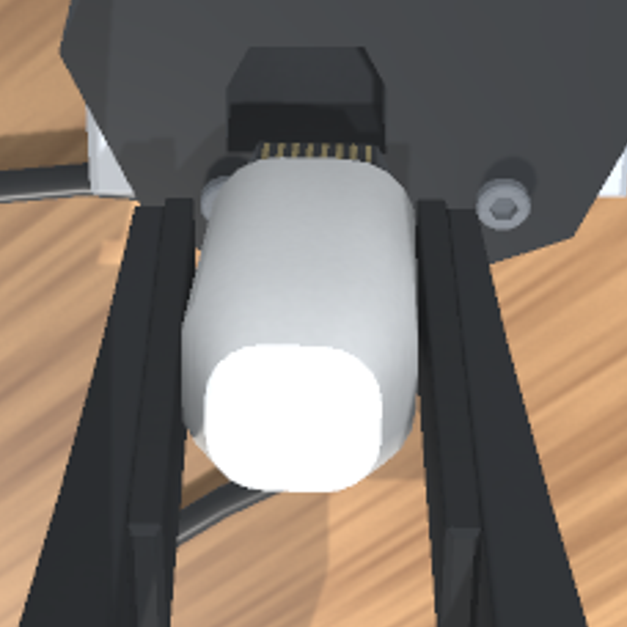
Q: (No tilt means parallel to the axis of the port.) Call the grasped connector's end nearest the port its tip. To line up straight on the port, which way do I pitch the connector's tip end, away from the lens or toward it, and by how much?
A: Toward the lens, 12°
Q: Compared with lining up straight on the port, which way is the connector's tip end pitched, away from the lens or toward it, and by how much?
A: Away from the lens, 12°
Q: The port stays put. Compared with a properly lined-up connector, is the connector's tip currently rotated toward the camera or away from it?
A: The tip is rotated 12° away from the camera.
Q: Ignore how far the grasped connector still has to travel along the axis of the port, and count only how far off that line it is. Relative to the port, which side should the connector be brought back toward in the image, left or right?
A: Left
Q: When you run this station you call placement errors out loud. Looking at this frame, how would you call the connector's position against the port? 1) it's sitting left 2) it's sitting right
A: 2
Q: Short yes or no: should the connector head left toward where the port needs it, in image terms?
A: Yes
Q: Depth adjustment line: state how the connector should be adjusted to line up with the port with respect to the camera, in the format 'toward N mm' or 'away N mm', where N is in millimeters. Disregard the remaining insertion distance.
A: toward 1.9 mm
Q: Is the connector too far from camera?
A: Yes
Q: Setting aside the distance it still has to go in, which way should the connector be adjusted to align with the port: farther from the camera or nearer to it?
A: Nearer
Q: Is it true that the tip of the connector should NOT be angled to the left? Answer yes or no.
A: no
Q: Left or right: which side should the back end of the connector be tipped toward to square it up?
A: Right
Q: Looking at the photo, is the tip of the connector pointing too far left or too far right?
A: It's pointing too far right.
